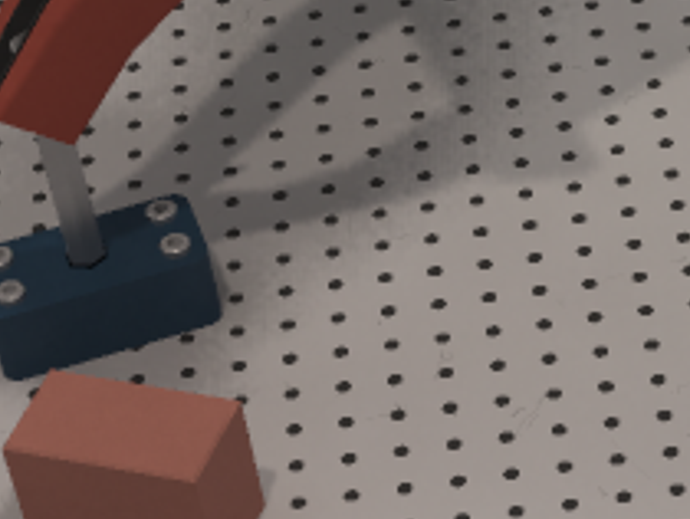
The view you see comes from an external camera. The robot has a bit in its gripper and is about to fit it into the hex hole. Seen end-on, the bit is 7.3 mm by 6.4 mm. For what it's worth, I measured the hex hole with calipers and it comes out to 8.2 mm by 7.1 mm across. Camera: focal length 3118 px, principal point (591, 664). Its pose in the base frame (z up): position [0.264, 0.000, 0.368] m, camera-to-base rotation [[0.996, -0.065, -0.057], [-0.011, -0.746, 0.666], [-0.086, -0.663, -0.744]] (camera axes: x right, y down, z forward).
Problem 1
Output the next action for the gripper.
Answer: It's lined up and straight, so guide it straight in.
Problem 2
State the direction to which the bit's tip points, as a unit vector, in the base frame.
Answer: [0.00, 0.00, -1.00]
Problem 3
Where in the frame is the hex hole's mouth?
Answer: (86, 254)
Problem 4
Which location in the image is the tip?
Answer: (86, 254)
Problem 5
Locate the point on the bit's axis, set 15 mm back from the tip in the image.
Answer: (69, 190)
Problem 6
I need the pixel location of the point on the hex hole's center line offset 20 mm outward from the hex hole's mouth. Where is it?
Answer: (63, 168)
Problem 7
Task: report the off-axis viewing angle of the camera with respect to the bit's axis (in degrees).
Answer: 51
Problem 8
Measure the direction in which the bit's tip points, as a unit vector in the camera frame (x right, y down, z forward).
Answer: [0.09, 0.66, 0.74]
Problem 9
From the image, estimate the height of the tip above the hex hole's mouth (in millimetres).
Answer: 0.2
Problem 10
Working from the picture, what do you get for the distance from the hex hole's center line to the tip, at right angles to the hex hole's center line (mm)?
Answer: 0.2
